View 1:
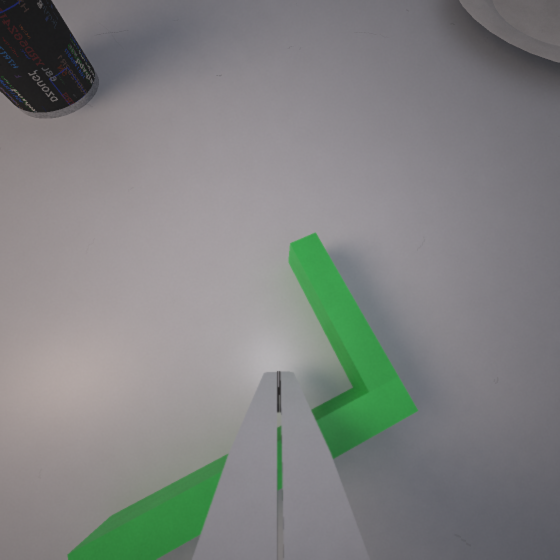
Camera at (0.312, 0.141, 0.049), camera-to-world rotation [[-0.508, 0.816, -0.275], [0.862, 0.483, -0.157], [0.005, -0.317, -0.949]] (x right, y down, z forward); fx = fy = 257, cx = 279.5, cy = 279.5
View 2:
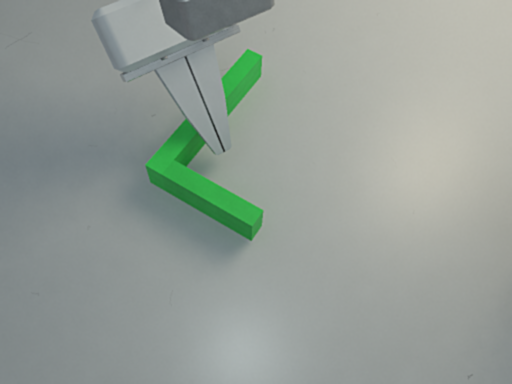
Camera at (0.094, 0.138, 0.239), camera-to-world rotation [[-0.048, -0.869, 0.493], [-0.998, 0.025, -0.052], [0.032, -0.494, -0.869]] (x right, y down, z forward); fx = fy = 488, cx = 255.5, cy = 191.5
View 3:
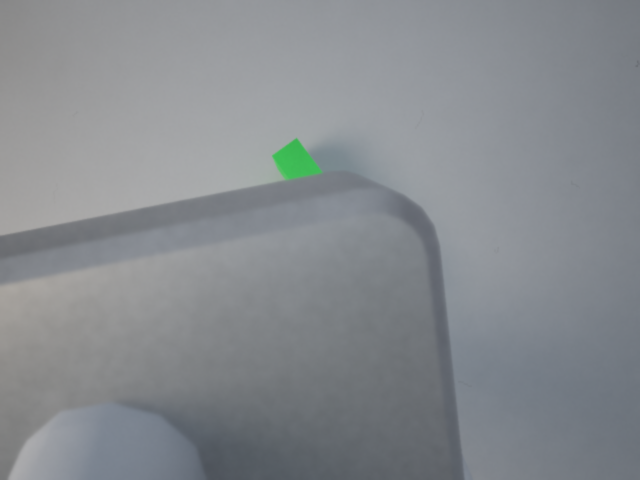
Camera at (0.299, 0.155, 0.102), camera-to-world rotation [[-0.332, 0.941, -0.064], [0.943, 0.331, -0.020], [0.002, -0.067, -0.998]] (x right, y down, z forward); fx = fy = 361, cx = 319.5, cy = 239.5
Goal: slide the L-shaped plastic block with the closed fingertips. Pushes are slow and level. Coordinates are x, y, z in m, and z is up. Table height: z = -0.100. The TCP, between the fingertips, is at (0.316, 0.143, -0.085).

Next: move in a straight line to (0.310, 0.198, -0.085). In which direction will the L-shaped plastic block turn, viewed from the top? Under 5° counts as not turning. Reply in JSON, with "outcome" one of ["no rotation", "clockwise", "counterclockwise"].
{"outcome": "clockwise"}

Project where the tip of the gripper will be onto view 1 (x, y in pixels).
(387, 427)

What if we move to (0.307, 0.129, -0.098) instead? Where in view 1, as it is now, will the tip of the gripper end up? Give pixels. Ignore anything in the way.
(264, 345)

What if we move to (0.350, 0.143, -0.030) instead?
(209, 507)
